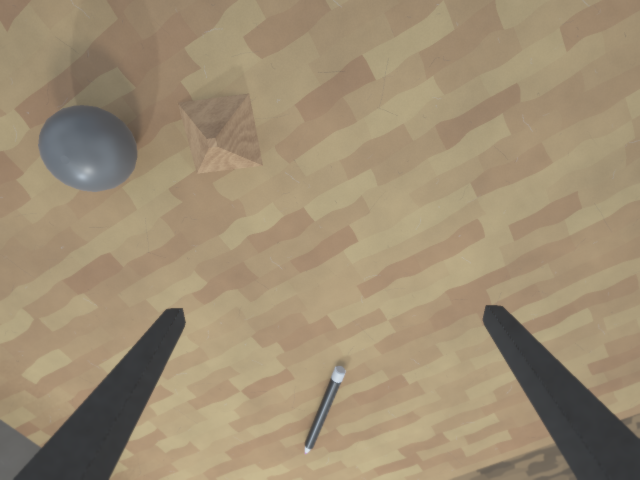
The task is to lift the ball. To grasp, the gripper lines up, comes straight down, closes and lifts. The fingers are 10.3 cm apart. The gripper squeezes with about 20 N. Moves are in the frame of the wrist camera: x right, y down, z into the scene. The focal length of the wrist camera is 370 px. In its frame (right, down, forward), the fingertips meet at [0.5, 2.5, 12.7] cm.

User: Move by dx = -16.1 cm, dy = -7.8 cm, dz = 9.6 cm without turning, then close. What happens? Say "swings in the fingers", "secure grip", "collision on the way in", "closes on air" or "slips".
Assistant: secure grip

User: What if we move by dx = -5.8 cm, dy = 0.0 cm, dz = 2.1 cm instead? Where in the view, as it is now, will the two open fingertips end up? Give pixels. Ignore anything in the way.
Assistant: [59, 304] and [315, 302]

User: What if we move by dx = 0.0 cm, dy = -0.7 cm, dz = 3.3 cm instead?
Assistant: [212, 282] and [449, 280]

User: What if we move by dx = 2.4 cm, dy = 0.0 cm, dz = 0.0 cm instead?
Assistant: [252, 315] and [552, 312]

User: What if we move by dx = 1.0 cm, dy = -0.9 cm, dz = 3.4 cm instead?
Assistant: [236, 278] and [472, 276]

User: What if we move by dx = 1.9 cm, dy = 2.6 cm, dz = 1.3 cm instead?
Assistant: [246, 375] and [518, 373]

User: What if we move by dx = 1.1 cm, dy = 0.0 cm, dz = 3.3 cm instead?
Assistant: [237, 299] and [475, 297]

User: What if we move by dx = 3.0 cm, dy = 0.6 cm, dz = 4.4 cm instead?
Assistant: [283, 308] and [505, 306]

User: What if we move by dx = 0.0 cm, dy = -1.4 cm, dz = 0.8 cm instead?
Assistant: [192, 272] and [474, 269]
